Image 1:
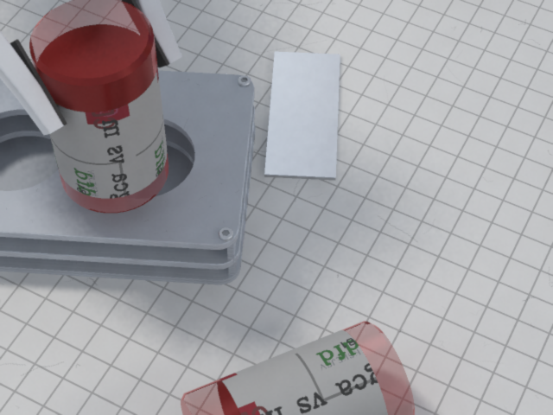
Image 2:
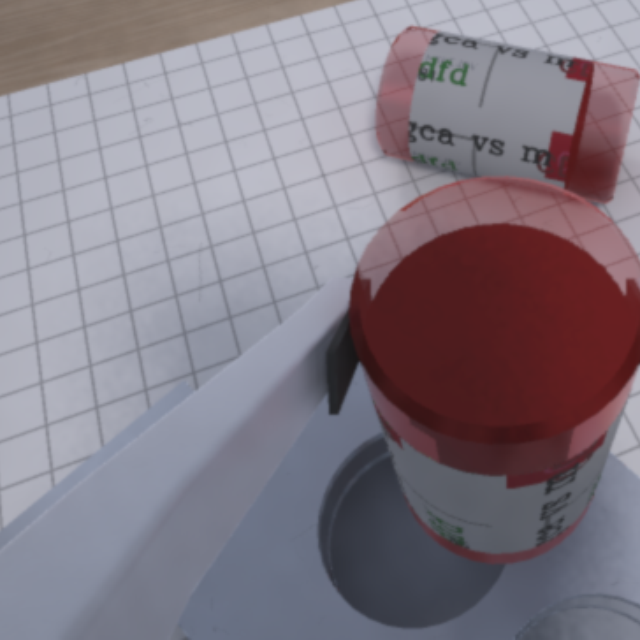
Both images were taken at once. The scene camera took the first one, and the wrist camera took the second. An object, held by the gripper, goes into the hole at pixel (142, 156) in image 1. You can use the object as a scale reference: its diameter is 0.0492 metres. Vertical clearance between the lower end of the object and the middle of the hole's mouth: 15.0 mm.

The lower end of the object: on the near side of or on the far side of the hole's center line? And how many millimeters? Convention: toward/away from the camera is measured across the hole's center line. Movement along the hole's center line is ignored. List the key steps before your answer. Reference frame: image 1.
Image 1: leading end at [115, 172], hole at [142, 156]
Image 2: leading end at [498, 460], hole at [416, 519]
Let g be the gap along the axis, d the offset away from image 1's camera, and s the offset to the right in image 1
s ≈ -13.7 mm
In image 1 it looks -5.5 mm out along the axis: 0.63 g + 0.78 d + 0.02 s = -5.5
In image 2 it looks 6.9 mm out along the axis: 0.25 g - 0.67 d + 0.7 s = 6.9
Solving: g = 15.2 mm, d = -19.0 mm
Answer: 19.0 mm to the near side
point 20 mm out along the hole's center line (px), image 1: [138, 129]
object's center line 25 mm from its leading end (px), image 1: [109, 137]
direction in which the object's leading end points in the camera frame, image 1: [-0.01, 0.59, 0.81]
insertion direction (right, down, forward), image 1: [0.00, 0.59, 0.81]
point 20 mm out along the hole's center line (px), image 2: [410, 497]
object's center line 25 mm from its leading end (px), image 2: [498, 425]
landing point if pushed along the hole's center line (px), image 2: [497, 478]
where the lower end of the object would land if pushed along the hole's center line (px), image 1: [118, 192]
